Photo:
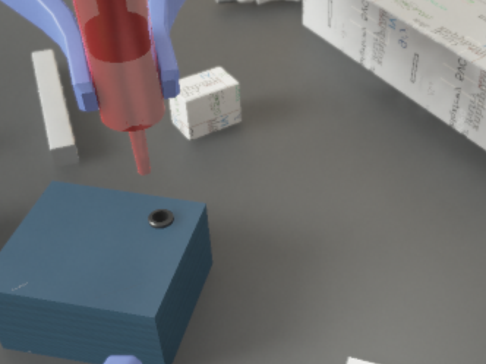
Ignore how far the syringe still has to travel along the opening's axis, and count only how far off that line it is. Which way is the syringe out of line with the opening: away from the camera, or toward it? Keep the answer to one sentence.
It is out of line toward the camera.
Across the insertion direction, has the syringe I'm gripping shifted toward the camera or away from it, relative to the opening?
It has shifted toward the camera.
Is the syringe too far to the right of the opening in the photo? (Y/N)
N
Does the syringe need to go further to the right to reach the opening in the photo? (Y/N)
Y
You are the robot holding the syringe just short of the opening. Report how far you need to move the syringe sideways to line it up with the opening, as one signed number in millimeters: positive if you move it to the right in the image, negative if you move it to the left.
+2.2 mm
